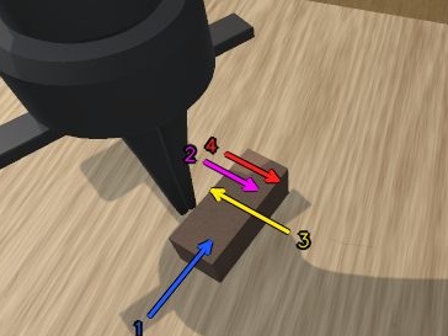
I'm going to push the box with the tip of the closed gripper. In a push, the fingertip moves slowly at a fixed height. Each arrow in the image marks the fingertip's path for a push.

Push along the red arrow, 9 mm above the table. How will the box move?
It slides, and turns clockwise by about 30° (seen from above).
